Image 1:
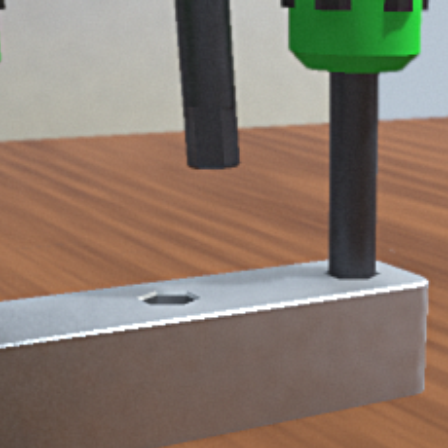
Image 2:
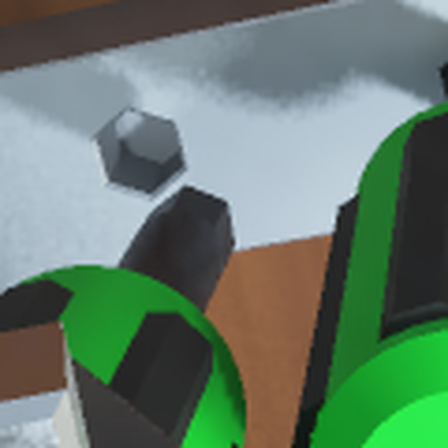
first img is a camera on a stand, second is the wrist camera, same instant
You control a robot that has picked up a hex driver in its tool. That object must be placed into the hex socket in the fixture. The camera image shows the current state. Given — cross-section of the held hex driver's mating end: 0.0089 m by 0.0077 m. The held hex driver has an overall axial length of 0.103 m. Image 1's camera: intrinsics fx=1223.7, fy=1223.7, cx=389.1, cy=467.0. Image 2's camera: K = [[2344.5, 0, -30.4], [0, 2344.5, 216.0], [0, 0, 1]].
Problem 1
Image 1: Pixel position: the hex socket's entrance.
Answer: (169,297)
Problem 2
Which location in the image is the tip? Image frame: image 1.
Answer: (213,167)
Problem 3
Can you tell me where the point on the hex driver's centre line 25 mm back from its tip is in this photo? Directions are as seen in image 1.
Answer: (202,9)
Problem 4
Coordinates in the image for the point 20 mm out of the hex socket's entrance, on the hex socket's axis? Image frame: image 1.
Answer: (163,180)
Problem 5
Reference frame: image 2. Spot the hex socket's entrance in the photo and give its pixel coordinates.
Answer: (138,154)
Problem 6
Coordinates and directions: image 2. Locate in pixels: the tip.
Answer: (193,226)
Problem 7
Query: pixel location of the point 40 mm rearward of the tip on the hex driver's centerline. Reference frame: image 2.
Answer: (121,363)
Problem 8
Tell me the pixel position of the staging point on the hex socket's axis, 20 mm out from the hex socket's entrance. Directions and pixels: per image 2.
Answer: (109,220)
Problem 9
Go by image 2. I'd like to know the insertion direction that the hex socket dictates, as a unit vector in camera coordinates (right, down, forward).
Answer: [0.21, -0.35, 0.91]
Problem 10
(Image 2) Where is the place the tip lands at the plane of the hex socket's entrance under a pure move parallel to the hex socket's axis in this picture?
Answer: (219,153)
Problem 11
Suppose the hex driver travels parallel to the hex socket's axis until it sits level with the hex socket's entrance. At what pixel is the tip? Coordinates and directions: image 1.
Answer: (217,293)
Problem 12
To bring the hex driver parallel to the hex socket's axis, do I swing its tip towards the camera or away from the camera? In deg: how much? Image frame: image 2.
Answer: towards, 4 degrees
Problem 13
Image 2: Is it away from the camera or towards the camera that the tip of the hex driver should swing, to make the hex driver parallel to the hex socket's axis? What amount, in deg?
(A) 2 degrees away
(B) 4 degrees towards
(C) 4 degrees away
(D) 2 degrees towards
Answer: B
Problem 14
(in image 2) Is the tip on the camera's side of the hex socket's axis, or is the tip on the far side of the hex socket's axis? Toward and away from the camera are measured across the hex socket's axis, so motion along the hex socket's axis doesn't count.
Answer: camera's side
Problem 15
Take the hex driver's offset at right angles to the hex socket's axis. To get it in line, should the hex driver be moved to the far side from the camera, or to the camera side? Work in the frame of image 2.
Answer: To the far side from the camera, 3.4 mm.
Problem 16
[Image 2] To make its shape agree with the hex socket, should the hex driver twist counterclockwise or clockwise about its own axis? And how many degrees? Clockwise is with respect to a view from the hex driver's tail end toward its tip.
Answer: counterclockwise, 3 degrees
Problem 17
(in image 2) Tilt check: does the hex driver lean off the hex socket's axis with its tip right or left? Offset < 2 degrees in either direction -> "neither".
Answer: right
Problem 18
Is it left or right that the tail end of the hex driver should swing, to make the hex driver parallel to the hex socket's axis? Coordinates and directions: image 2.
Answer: right
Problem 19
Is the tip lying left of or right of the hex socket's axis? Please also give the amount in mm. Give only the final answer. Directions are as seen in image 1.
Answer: right, 8.3 mm
